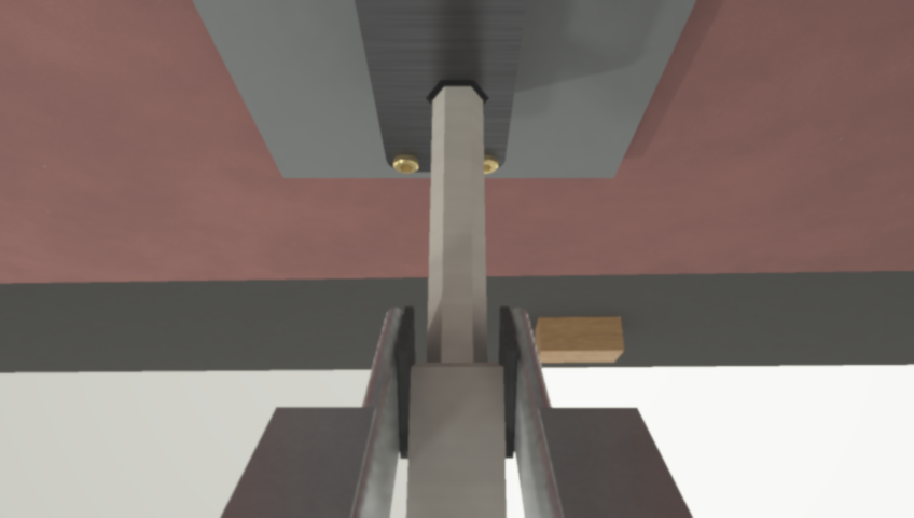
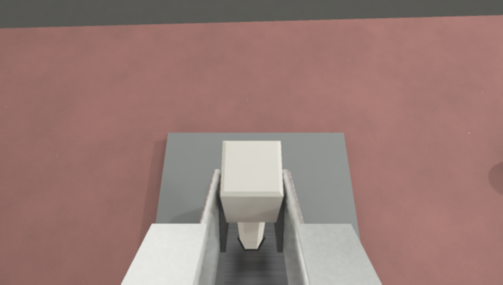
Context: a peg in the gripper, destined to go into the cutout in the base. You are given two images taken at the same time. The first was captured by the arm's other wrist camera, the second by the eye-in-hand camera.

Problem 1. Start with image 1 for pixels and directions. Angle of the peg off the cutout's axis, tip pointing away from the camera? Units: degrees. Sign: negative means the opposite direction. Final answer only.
0
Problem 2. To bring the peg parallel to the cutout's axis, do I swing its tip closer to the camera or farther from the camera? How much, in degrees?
0 deg
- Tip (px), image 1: [457, 101]
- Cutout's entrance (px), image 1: [457, 98]
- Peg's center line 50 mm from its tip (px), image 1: [457, 302]
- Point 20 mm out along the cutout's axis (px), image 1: [457, 171]
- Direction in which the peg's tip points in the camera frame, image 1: [0.00, -0.92, 0.40]
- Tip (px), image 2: [251, 238]
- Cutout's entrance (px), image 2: [251, 237]
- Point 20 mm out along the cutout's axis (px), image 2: [251, 228]
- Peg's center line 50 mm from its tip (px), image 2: [251, 211]
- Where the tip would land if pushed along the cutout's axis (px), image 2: [251, 239]
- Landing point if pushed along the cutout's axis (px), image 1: [457, 96]
